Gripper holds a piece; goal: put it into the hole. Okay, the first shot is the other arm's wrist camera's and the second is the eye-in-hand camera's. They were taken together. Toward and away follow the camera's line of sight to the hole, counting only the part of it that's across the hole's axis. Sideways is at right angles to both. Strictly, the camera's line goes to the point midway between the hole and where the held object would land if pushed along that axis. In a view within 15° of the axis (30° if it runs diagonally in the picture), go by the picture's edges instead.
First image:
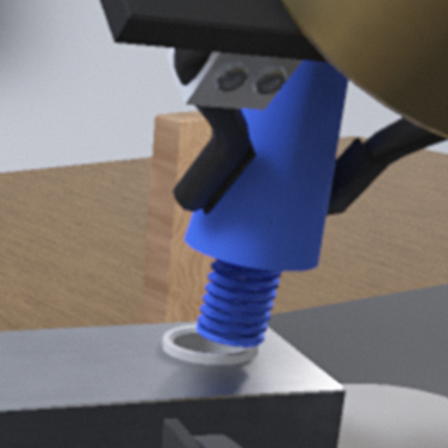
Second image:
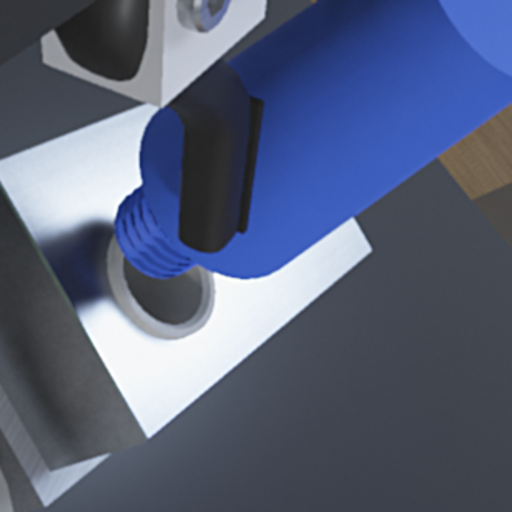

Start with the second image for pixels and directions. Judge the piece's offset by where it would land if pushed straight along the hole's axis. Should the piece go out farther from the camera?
Yes
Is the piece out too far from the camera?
No
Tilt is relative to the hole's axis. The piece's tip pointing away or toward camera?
away
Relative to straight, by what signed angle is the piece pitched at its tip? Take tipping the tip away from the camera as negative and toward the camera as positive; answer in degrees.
-7°
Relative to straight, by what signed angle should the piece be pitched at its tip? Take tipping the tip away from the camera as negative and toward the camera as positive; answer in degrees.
+7°
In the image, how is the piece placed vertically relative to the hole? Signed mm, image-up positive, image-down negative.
+6.8 mm
